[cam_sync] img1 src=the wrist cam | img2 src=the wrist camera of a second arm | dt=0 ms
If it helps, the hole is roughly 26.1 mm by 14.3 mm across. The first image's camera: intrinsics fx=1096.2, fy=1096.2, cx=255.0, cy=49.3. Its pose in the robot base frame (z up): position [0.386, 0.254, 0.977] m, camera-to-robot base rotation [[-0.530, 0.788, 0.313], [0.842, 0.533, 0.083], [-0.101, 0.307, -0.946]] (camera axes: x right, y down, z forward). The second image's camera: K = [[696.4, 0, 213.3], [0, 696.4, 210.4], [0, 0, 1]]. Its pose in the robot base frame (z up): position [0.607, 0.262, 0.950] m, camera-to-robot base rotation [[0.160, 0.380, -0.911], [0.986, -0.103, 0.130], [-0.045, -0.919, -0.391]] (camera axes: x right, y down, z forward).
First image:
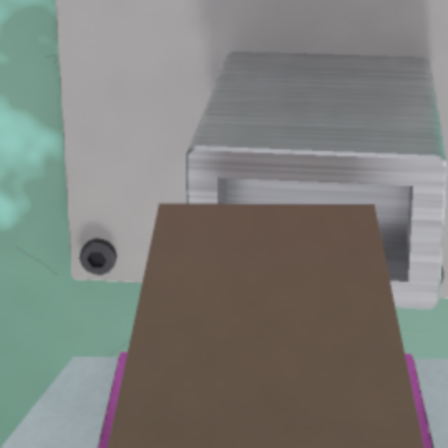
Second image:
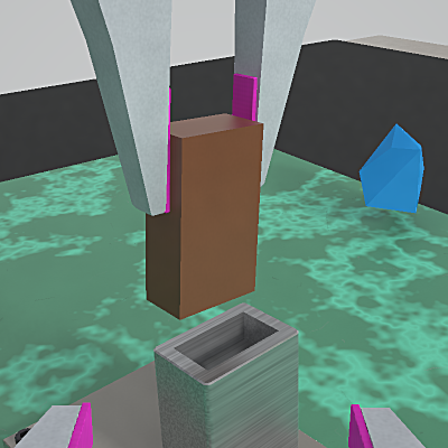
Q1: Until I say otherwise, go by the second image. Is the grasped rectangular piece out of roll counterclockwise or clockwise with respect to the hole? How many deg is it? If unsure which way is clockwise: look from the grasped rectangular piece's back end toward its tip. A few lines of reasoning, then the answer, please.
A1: Across its tip, its midline runs from (162, 309) to (236, 281)
Matched to the hole, that would run from (162, 309) to (236, 281)
So it's rolled about 0°
So: 0°
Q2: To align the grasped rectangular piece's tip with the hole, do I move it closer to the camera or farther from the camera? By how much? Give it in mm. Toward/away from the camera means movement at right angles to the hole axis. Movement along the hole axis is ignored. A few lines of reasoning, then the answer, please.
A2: The second image: tip at (201, 295), hole at (226, 339)
The first image: tip at (266, 256), hole at (313, 230)
Let g be the gap along the axis, d the offset away from the second image's camera, and s the offset to the right in the second image
s ≈ -6.3 mm
In the second image it looks 11.8 mm out along the axis: 0.83 g + 0.55 d + 0.01 s = 11.8
In the first image it looks 3.8 mm out along the axis: 0.46 g - 0.73 d + 0.51 s = 3.8
Solving: g = 14.6 mm, d = -0.4 mm
So: farther, 0.4 mm
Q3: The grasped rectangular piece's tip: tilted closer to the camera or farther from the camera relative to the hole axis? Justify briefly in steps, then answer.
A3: Tip at (201, 295)
30 mm back along its center line: (203, 187)
If it were straight, that would be at (195, 189)
The difference has a component of 2.3 px farther from the camera
At about 1.45 px/mm, that's 2.3 / 1.45 = 1.6 mm
Its back end leans asin(1.6 / 30) = 3° that way, so its tip points closer to the camera
So: closer
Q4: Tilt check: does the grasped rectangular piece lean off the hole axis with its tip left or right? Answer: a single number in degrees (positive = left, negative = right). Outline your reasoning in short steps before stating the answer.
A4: Tip at (201, 295)
30 mm back along its center line: (203, 187)
If it were straight, that would be at (195, 189)
The difference has a component of 8.9 px right
At about 4.01 px/mm, that's 8.9 / 4.01 = 2.2 mm
Its back end leans asin(2.2 / 30) = 4° that way, so its tip points left
So: 4
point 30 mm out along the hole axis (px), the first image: (299, 357)
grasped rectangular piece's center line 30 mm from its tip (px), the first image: (265, 410)
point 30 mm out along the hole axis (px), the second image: (222, 240)
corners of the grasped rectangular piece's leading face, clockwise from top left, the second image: (145, 299), (219, 273), (254, 290), (179, 320)
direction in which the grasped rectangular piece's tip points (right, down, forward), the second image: [-0.03, 0.94, 0.34]
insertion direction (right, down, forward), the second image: [0.04, 0.92, 0.39]
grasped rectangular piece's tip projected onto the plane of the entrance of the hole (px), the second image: (204, 341)
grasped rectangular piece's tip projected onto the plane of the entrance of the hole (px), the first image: (276, 203)
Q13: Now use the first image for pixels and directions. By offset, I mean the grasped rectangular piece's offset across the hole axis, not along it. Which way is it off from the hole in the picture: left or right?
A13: Left
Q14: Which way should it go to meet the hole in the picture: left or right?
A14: Right
